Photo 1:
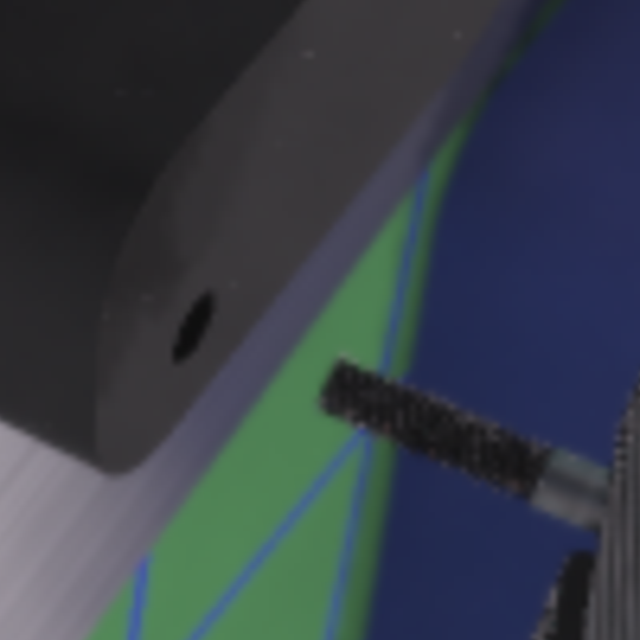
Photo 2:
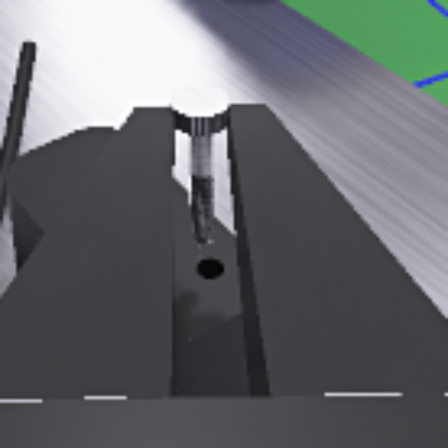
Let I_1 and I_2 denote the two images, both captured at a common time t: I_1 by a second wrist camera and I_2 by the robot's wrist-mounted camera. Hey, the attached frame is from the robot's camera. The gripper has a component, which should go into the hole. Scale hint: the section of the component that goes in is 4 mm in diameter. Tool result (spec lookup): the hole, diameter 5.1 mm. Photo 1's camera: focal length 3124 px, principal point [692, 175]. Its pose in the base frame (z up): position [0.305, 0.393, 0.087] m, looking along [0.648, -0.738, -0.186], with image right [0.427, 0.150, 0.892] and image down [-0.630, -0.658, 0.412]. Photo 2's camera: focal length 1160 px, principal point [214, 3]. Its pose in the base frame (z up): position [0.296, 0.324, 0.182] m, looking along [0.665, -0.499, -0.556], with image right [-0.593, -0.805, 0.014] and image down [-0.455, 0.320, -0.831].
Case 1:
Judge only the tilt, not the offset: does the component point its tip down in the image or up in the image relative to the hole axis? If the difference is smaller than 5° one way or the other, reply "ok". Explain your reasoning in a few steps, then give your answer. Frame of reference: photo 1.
Tip at [329, 383]
10 mm back along its center line: [476, 447]
If it were straight, that would be at [471, 453]
The difference has a component of 7.4 px up in the image
At about 16.42 px/mm, that's 7.4 / 16.42 = 0.5 mm
Its back end leans asin(0.5 / 10) = 3° that way, so its tip points down in the image
Answer: ok
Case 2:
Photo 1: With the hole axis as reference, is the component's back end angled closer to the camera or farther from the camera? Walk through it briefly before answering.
Tip at [329, 383]
10 mm back along its center line: [476, 447]
If it were straight, that would be at [471, 453]
The difference has a component of 2.5 px farther from the camera
At about 3.44 px/mm, that's 2.5 / 3.44 = 0.7 mm
Its back end leans asin(0.7 / 10) = 4° that way, so its tip points closer to the camera
Answer: farther
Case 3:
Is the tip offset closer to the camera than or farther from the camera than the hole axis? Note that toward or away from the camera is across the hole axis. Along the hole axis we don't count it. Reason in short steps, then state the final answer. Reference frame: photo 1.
Photo 1: tip at [329, 383], hole at [194, 327]
Photo 2: tip at [202, 237], hole at [210, 268]
Let g be the gap along the axis, d the offset away from photo 1's camera, and s the offset downward in photo 1
s ≈ -0.5 mm
In photo 1 it looks 8.9 mm out along the axis: 0.95 g + 0.3 d = 8.9
In photo 2 it looks 5.2 mm out along the axis: 0.69 g + 0.69 d - 0.23 s = 5.2
Solving: g = 10.3 mm, d = -2.9 mm
Answer: closer
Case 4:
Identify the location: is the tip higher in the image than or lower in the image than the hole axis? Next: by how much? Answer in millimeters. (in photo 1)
higher, 0.5 mm
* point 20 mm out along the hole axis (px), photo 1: [472, 463]
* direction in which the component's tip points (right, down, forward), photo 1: [-0.92, -0.38, 0.11]
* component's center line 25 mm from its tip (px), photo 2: [201, 118]
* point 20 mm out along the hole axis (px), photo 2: [211, 186]
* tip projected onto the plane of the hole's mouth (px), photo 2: [202, 279]
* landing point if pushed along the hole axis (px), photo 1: [185, 313]
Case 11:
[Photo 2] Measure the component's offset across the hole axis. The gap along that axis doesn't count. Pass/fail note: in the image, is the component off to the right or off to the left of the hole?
Off to the left
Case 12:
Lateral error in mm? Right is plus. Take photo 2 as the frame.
-1.4 mm
